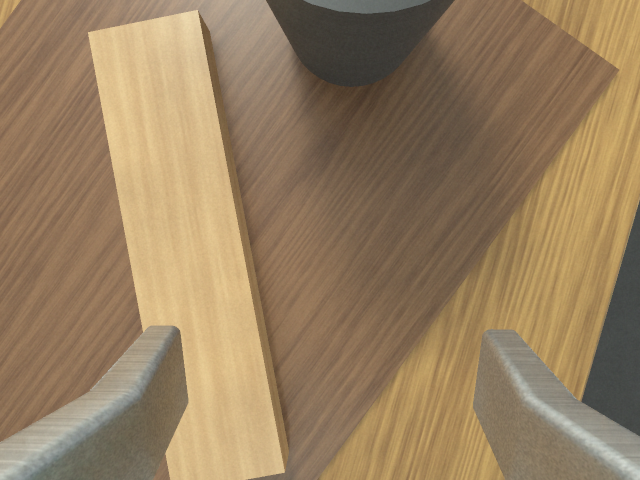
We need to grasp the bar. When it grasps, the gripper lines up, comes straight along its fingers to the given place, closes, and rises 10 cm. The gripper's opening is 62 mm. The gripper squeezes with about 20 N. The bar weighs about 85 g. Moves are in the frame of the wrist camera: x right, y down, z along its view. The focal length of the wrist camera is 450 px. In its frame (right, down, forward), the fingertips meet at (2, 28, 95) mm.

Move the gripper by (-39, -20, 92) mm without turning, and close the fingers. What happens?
A finger hits the bar on the way in.
